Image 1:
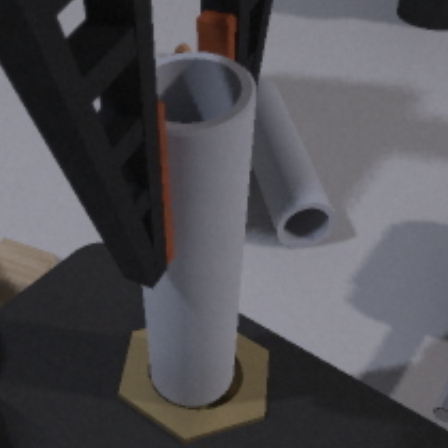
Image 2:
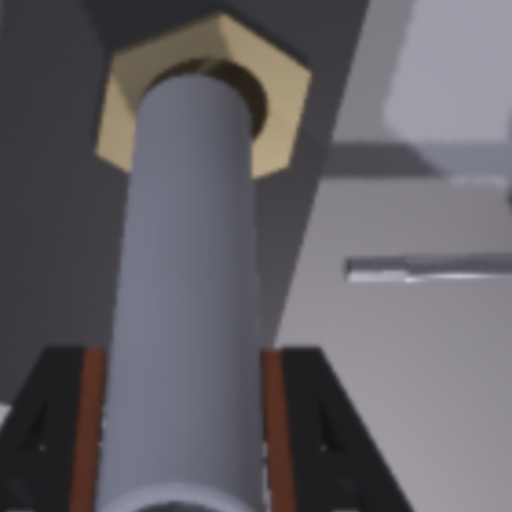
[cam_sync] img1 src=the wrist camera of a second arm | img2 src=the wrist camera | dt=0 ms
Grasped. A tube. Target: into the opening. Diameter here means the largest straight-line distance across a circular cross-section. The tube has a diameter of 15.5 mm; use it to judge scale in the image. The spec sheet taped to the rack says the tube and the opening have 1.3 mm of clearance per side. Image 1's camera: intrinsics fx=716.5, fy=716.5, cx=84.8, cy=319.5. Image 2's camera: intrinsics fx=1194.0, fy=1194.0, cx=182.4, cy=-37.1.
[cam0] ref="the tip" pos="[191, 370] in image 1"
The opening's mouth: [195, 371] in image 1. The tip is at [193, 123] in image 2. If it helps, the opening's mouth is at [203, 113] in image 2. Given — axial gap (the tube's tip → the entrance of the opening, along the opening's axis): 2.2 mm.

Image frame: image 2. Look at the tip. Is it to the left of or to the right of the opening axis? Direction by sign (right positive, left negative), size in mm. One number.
-1.6
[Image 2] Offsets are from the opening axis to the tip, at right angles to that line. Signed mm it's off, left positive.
1.6 mm
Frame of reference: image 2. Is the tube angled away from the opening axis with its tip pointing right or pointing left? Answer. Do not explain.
Right
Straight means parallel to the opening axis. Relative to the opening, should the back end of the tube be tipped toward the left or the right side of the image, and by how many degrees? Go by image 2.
Toward the right side, 8 degrees
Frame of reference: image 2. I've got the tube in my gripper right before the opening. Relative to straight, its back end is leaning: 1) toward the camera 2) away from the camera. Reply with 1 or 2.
1
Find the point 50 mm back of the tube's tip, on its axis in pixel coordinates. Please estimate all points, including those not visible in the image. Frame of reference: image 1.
[190, 173]
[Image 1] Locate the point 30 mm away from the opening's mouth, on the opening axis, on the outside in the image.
[209, 255]
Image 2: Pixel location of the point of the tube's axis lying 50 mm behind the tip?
[183, 424]
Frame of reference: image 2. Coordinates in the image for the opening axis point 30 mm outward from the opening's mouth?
[239, 266]
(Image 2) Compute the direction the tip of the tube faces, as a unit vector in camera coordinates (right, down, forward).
[0.03, -0.47, 0.88]
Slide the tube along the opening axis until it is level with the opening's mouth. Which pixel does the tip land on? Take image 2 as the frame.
[191, 114]
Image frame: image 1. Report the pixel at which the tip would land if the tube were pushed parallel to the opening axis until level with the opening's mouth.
[190, 377]
